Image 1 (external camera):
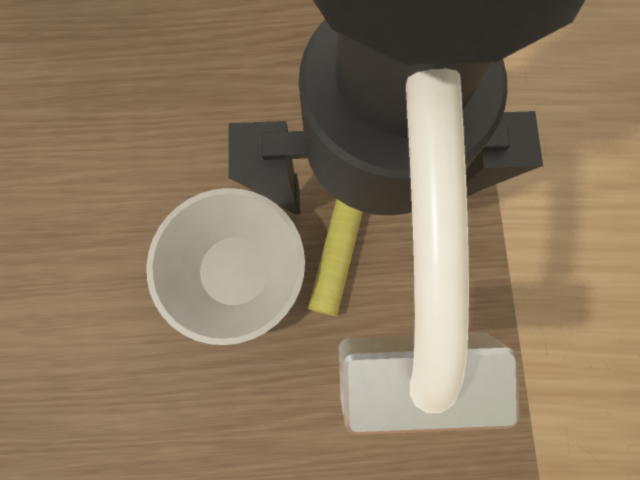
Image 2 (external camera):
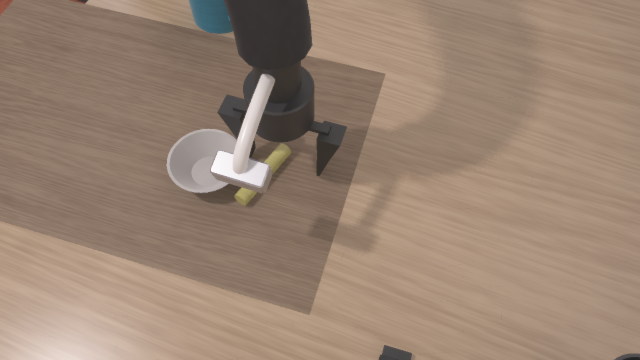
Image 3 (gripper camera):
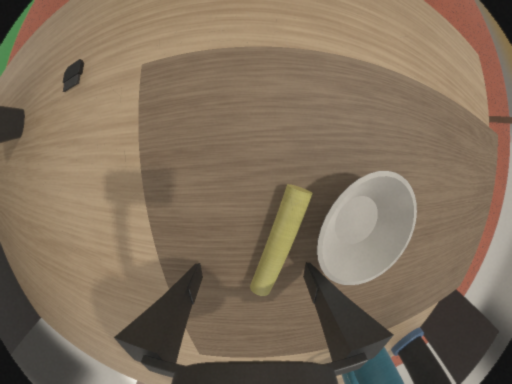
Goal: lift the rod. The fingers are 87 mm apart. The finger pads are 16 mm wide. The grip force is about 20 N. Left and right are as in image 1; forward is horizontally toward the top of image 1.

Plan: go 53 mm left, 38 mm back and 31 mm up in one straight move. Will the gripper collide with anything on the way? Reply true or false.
true
